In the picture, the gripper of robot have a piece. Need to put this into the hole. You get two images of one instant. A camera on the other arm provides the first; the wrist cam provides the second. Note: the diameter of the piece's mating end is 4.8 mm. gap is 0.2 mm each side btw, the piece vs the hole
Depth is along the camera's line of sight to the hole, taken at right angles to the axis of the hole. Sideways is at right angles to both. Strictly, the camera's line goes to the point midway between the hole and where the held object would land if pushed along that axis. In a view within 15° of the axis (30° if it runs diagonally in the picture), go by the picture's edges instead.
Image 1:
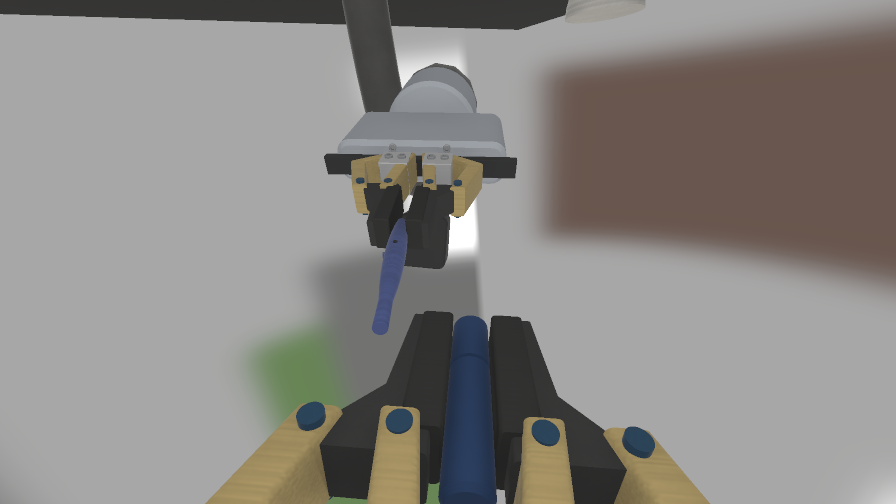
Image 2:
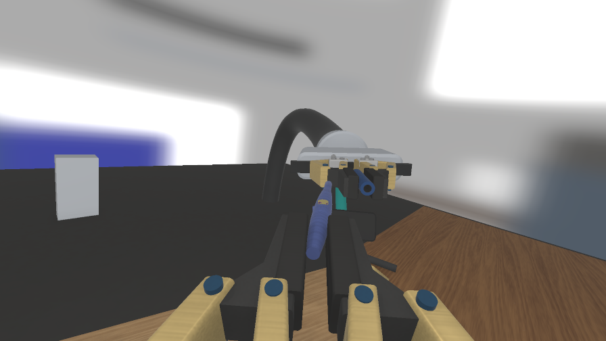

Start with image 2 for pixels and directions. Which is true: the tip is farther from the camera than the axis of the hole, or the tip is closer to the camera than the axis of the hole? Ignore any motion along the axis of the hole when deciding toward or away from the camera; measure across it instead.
closer

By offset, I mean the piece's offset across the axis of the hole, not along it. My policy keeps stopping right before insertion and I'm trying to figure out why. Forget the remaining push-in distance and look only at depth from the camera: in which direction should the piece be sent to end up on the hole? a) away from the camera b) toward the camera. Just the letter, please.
a
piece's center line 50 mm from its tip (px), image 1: [395, 251]
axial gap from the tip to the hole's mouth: 0.6 mm
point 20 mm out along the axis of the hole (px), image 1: [471, 292]
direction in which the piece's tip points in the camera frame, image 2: [0.16, -0.21, 0.96]

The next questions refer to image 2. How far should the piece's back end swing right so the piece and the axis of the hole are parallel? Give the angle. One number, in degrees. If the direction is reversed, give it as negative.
7

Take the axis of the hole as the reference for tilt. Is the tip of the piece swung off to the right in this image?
Yes.
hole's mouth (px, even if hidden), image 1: [470, 329]
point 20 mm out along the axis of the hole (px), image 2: [375, 197]
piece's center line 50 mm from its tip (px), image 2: [321, 214]
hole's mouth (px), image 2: [367, 188]
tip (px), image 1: [379, 328]
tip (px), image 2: [328, 184]
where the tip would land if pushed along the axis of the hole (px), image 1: [379, 330]

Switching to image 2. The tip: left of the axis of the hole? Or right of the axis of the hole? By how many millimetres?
left, 21.8 mm

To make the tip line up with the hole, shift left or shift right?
right
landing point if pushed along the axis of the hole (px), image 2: [328, 183]

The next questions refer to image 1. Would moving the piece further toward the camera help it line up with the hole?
Yes

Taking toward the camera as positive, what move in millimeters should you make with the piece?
6.7 mm

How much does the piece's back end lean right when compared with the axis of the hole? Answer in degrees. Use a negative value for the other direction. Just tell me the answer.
-7

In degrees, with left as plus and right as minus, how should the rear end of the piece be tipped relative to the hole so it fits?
-7°

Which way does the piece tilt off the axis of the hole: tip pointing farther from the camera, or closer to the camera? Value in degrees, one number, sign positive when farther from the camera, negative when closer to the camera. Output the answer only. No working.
1

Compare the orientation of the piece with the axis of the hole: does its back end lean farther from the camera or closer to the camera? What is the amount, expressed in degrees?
closer, 1°
